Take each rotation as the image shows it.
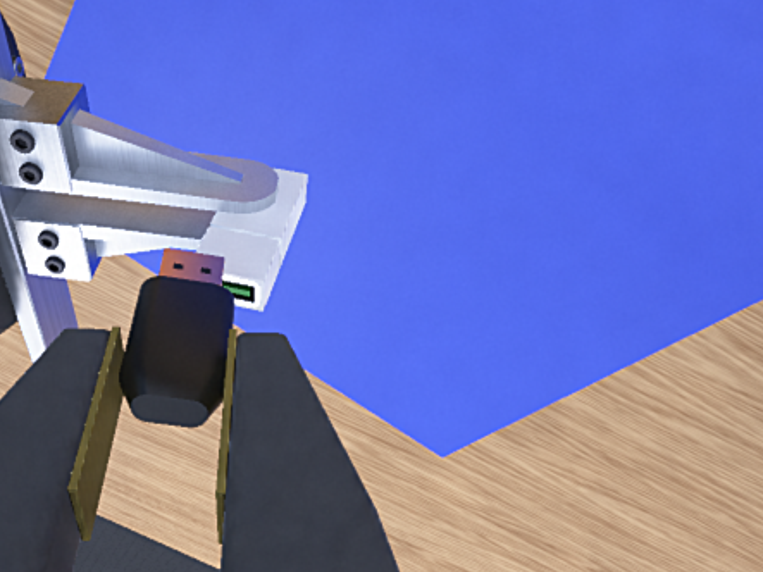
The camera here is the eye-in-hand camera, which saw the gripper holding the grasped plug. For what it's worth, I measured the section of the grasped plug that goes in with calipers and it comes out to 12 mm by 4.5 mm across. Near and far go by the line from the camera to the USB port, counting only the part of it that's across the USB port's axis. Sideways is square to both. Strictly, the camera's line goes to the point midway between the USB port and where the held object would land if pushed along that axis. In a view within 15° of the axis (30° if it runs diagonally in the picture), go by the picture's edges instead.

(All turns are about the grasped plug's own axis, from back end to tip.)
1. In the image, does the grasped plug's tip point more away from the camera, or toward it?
away
